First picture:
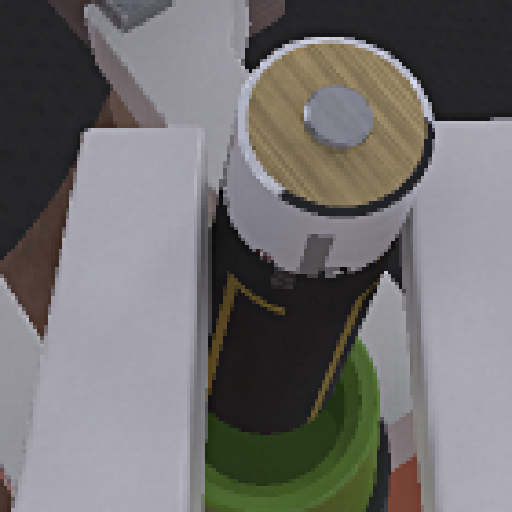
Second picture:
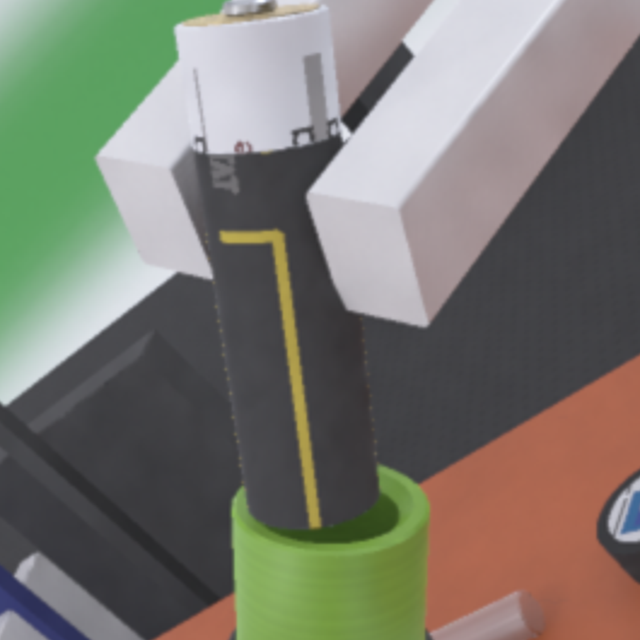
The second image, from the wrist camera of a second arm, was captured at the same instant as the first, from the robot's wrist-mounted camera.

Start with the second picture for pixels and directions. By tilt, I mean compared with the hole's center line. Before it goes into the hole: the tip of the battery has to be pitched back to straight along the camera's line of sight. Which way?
Away from the lens
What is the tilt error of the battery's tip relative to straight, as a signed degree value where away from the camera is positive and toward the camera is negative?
-4°
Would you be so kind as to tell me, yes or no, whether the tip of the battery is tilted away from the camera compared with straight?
No
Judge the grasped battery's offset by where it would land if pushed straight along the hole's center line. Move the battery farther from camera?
Yes
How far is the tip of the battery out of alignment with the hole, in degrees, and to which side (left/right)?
6 degrees, right
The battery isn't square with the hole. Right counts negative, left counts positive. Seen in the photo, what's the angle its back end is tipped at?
6°
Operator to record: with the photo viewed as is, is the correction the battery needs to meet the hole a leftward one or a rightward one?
Rightward
